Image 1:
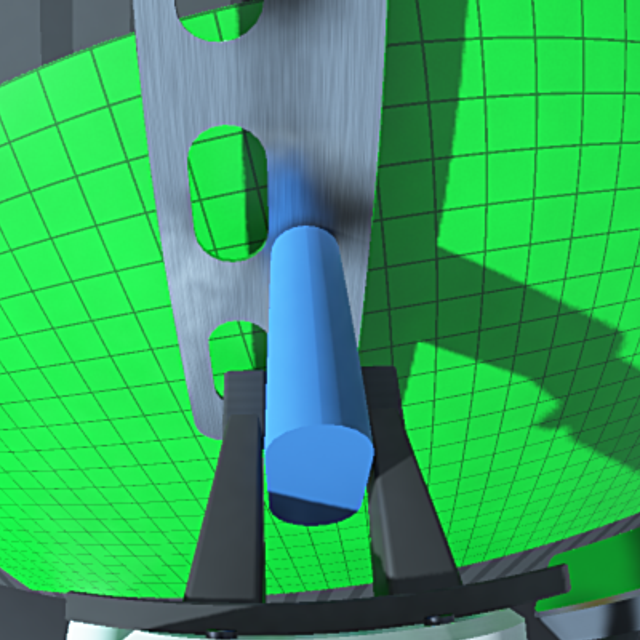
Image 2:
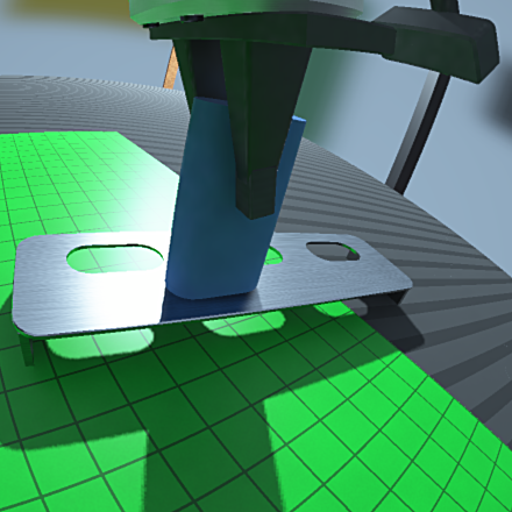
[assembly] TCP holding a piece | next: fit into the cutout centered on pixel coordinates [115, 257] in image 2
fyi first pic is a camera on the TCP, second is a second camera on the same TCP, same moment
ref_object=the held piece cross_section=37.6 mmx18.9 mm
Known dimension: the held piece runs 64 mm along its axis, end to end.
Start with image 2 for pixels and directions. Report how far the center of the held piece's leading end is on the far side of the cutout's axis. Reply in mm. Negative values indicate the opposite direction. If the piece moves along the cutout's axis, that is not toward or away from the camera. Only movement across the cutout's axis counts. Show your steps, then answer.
Image 2: leading end at (212, 280), cutout at (115, 257)
Image 1: leading end at (305, 284), cutout at (241, 367)
Let g be the gap along the axis, d the offset away from image 2's camera, and s the offset to the right in image 2
s ≈ 38.0 mm
In image 2 it looks -5.5 mm out along the axis: 0.84 g + 0.53 d - 0.09 s = -5.5
In image 1 it looks 16.5 mm across the axis (right is positive): -0.96 d + 0.29 s = 16.5
Solving: g = 1.1 mm, d = -5.7 mm
=> -5.7
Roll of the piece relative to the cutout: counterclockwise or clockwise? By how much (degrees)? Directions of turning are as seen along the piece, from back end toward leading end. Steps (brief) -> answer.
Across its leading end, its midline runs from (166, 286) to (253, 275)
Matched to the cutout, that would run from (166, 285) to (254, 276)
So it's rolled about 1° counterclockwise
=> Counterclockwise, 1°
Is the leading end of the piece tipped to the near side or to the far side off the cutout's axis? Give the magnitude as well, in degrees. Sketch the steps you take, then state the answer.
Leading end at (212, 280)
30 mm back along its center line: (229, 207)
If it were straight, that would be at (233, 208)
The difference has a component of 0.2 px to the far side
At about 1.16 px/mm, that's 0.2 / 1.16 = 0.2 mm
Its back end leans asin(0.2 / 30) = 0° that way
=> 0°
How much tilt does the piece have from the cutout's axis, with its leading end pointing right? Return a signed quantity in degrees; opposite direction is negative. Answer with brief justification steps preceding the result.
Leading end at (212, 280)
30 mm back along its center line: (229, 207)
If it were straight, that would be at (233, 208)
The difference has a component of 4.0 px left
At about 2.95 px/mm, that's 4.0 / 2.95 = 1.4 mm
Its back end leans asin(1.4 / 30) = 3° that way, so its leading end points right
=> 3
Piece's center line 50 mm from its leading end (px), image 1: (314, 425)
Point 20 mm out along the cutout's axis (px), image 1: (239, 413)
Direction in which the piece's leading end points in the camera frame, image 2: [-0.22, 0.82, 0.53]
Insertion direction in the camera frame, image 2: [-0.26, 0.81, 0.53]
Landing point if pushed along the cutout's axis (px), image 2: (212, 282)
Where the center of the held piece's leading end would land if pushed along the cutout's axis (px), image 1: (305, 282)
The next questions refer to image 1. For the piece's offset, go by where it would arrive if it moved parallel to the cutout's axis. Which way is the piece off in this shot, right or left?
It's off to the right.
